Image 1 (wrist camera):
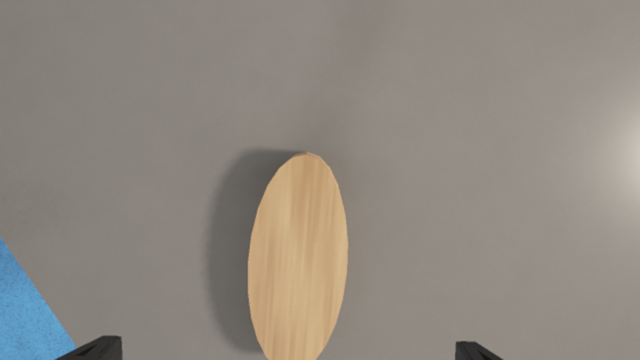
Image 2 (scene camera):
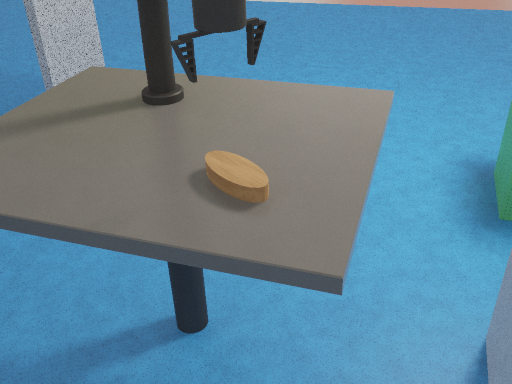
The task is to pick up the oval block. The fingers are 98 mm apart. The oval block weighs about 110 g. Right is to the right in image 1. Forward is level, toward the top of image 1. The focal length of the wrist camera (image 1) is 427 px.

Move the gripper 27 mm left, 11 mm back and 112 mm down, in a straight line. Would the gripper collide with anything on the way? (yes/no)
no

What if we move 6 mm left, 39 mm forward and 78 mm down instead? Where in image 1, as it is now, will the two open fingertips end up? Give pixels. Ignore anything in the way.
(183, 185) and (394, 187)

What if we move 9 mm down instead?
(135, 337) and (446, 341)

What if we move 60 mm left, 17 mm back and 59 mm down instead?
(51, 316) and (274, 319)

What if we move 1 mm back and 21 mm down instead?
(151, 323) and (436, 327)

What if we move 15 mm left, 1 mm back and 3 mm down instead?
(78, 349) and (401, 354)
